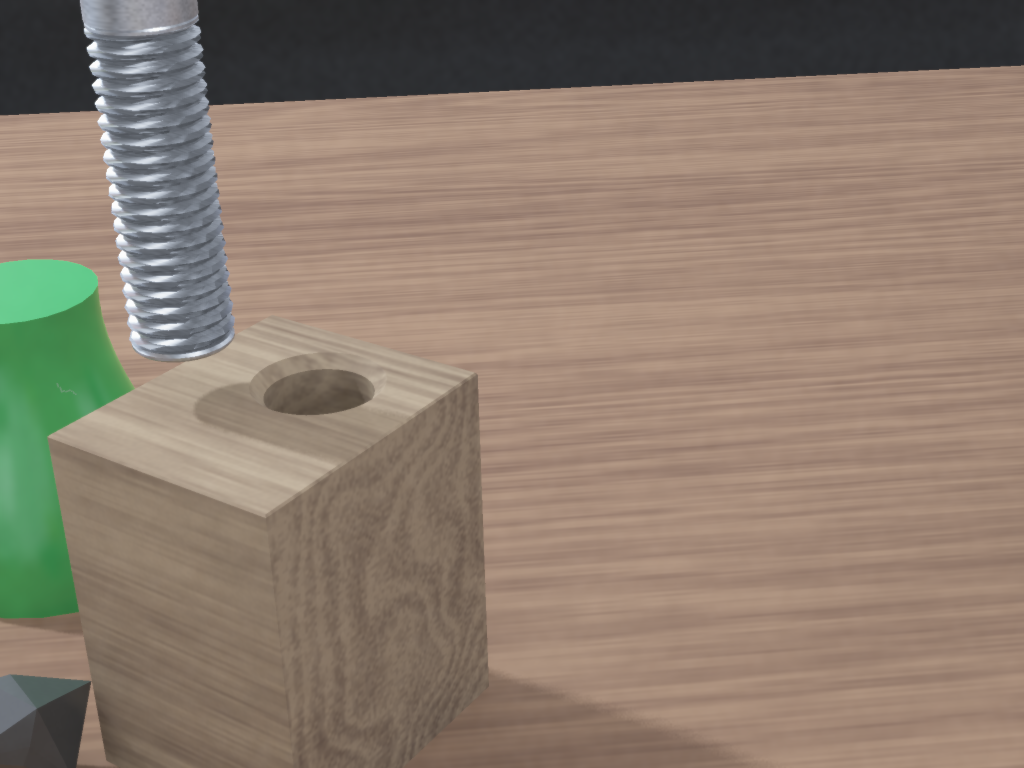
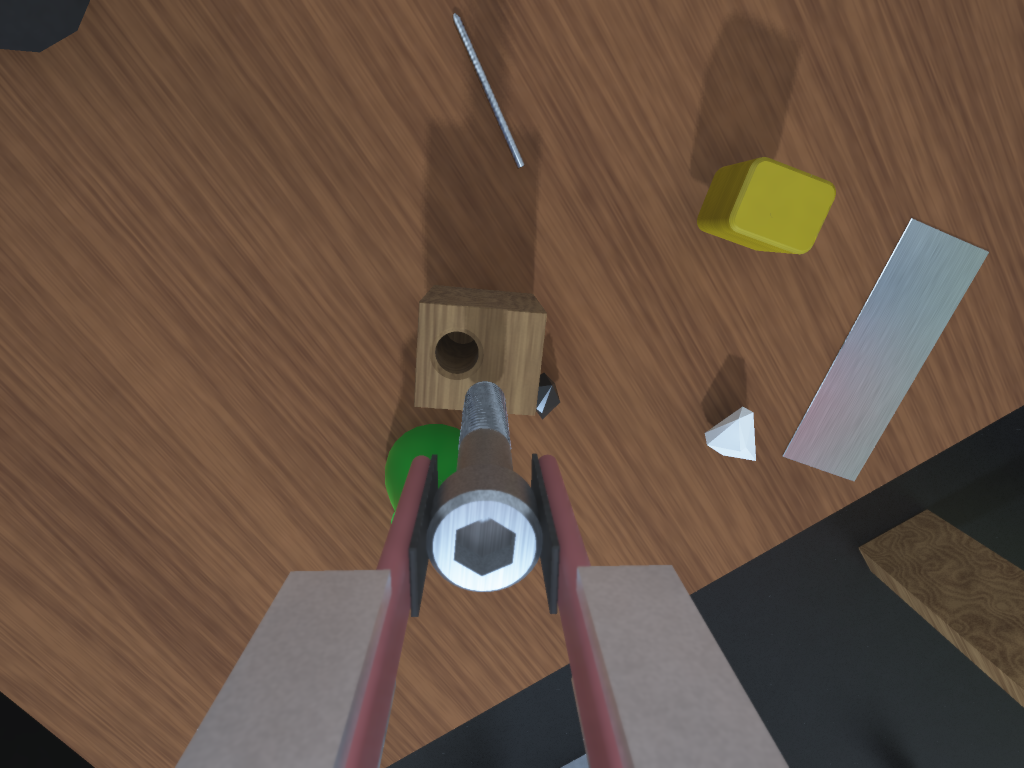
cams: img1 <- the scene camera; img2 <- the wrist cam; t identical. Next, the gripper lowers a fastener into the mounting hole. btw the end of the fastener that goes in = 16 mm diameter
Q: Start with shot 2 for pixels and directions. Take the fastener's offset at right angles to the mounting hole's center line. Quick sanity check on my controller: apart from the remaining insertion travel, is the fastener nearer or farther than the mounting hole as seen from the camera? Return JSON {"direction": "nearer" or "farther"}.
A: {"direction": "farther"}

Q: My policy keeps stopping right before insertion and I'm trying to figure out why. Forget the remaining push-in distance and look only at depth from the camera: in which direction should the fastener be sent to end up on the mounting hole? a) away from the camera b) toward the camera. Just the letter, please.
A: b

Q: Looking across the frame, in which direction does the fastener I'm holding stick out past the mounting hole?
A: To the right.
